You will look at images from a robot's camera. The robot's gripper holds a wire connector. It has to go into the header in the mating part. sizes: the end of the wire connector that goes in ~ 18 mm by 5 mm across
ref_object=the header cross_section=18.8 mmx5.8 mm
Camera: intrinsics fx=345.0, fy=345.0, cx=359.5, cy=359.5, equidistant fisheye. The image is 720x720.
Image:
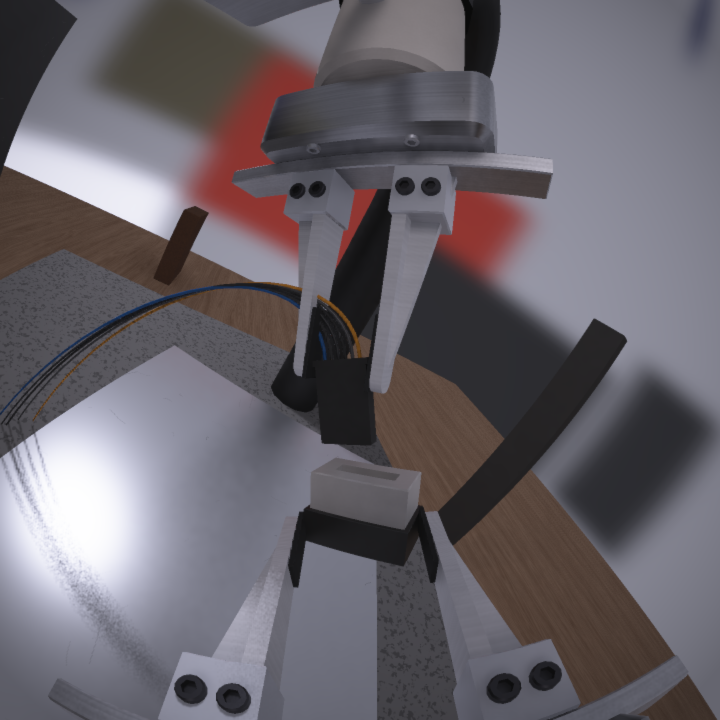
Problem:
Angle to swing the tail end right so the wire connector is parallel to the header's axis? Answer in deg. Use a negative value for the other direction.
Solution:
7
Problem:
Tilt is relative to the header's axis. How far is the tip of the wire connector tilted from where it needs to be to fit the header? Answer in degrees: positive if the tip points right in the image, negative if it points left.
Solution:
+7°
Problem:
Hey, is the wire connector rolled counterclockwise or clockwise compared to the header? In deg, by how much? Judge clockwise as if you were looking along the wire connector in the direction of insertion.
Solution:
0 degrees
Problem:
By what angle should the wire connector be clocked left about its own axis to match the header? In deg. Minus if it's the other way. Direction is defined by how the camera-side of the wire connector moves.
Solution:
0
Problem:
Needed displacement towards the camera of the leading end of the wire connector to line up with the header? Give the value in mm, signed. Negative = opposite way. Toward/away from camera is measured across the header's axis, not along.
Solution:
13.5
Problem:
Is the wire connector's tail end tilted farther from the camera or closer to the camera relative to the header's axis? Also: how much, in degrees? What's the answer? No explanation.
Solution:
Farther, 1 degree
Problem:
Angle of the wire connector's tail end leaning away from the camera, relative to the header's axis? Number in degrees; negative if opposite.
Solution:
1
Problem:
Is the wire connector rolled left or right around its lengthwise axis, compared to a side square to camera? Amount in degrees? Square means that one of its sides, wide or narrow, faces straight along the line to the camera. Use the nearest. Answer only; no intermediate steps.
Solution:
Left, 25 degrees
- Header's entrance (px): (367, 472)
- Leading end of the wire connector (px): (348, 443)
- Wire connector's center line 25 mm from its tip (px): (342, 368)
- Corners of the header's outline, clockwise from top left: (335, 469), (343, 464), (400, 474), (395, 480)
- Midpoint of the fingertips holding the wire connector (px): (339, 383)
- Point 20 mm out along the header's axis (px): (371, 407)
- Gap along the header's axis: 5.1 mm
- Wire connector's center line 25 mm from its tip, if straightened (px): (352, 368)
